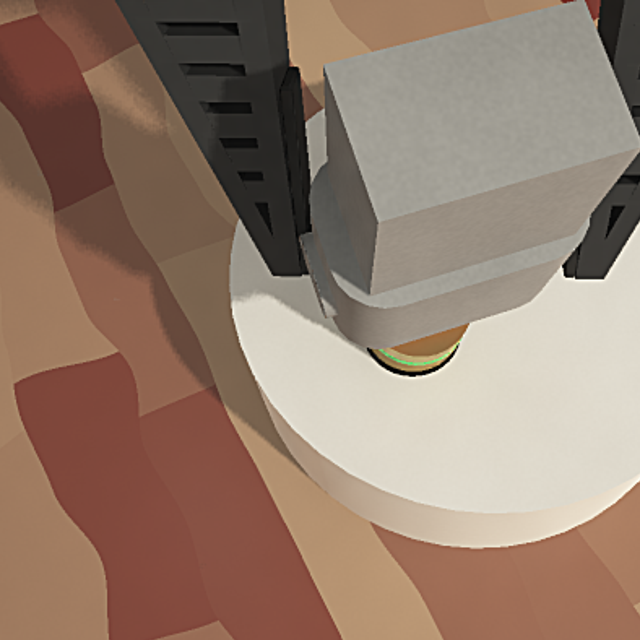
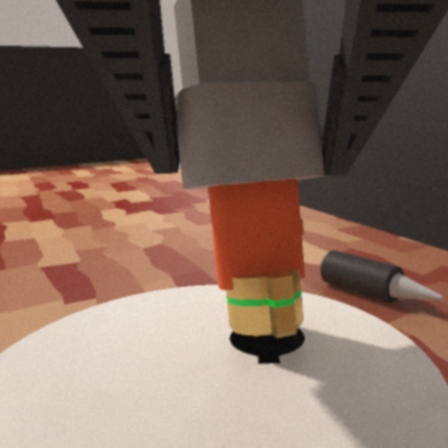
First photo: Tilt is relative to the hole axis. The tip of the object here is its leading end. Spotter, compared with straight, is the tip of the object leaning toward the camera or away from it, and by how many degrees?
Away from the camera, 12°

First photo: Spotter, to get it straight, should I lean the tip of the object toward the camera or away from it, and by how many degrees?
Toward the camera, 12°

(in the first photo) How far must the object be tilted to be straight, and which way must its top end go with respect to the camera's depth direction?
12 degrees, top end away from the camera

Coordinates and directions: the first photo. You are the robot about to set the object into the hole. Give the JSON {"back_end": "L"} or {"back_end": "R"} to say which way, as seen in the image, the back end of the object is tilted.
{"back_end": "R"}

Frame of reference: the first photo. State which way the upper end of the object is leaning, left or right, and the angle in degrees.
Right, 4 degrees

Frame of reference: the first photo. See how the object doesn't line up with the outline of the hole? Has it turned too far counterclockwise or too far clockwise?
counterclockwise
